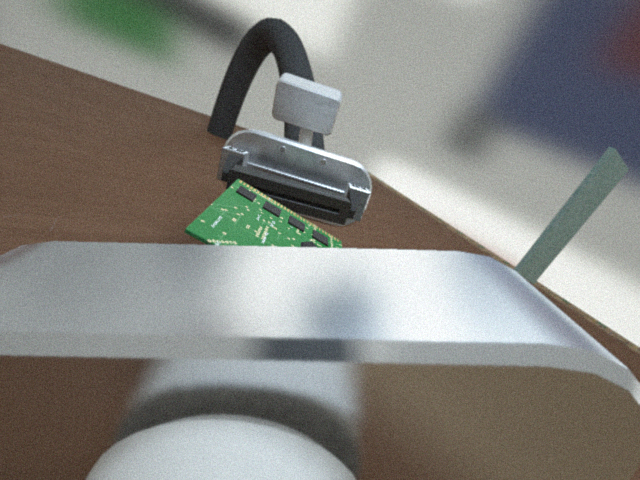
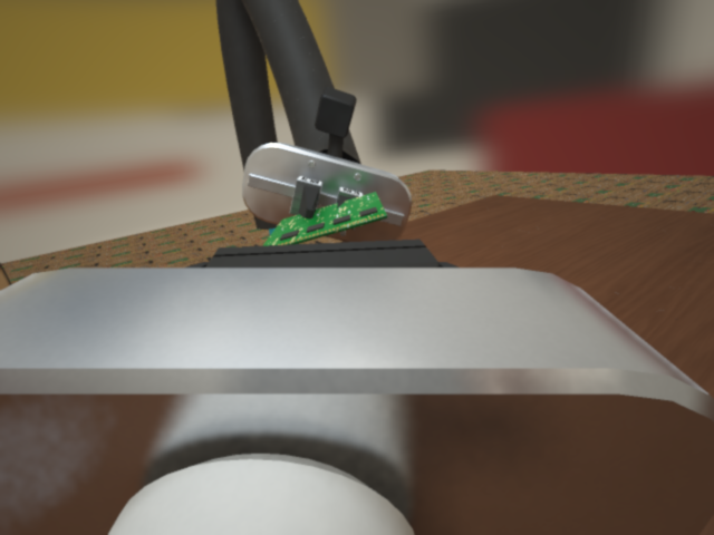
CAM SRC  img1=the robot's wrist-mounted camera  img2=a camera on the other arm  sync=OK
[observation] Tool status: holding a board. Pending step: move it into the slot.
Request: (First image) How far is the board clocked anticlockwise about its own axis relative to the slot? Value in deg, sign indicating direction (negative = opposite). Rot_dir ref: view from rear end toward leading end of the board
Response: -16
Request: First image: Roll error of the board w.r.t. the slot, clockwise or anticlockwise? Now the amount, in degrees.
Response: Clockwise, 16 degrees
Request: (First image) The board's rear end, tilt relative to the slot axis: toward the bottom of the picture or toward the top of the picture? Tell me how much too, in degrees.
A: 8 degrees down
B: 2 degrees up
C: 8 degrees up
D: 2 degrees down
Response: D
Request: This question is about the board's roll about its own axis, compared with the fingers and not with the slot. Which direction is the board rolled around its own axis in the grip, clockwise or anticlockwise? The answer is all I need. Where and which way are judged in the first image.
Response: Clockwise
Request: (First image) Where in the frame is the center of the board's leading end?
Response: [291, 212]
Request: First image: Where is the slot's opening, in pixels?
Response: [290, 198]
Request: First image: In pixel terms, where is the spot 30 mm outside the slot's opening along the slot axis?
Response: [291, 212]
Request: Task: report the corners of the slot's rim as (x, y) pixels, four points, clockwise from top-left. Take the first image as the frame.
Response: [239, 183], [338, 209], [337, 213], [238, 186]
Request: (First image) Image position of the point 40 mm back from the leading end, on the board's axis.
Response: [283, 242]
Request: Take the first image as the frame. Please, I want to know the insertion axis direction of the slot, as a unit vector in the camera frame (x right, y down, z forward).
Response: [-0.11, -0.36, 0.93]
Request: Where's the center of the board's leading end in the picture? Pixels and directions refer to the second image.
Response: [321, 235]
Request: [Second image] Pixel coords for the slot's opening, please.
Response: [323, 261]
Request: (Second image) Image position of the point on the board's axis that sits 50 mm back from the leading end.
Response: [327, 213]
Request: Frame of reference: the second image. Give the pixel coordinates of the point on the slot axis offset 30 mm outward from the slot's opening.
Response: [321, 236]
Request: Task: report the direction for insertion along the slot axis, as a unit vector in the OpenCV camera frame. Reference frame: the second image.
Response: [0.12, 0.42, -0.90]
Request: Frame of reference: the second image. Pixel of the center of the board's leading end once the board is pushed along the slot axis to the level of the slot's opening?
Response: [323, 261]
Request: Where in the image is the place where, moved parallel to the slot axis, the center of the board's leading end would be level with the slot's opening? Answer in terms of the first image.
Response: [290, 198]
